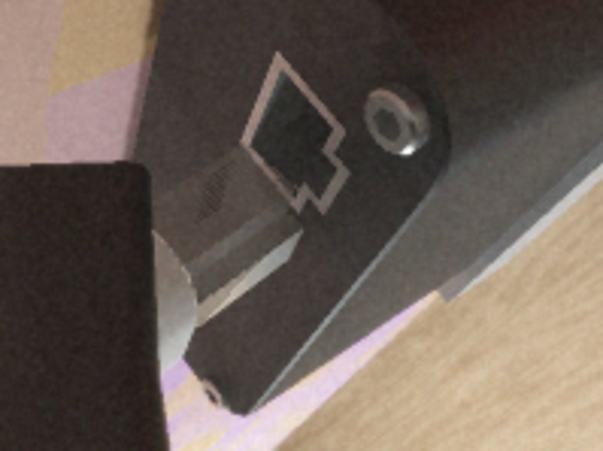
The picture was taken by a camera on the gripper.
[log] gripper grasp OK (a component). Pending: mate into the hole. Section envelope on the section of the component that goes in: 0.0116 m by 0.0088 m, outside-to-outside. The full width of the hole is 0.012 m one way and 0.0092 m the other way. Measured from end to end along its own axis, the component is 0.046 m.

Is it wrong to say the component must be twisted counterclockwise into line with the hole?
Yes
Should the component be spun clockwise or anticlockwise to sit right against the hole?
clockwise
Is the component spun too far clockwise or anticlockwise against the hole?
anticlockwise
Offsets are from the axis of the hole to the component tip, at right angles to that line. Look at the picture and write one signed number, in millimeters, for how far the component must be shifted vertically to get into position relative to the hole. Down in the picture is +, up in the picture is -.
-4 mm
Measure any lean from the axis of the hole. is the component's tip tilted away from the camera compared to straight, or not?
yes
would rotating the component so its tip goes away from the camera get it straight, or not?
no
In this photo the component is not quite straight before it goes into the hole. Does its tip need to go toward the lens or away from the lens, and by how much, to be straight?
Toward the lens, 11°
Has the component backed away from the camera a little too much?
Yes
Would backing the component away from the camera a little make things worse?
Yes
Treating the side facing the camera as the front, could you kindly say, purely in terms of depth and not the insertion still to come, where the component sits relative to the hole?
Behind it
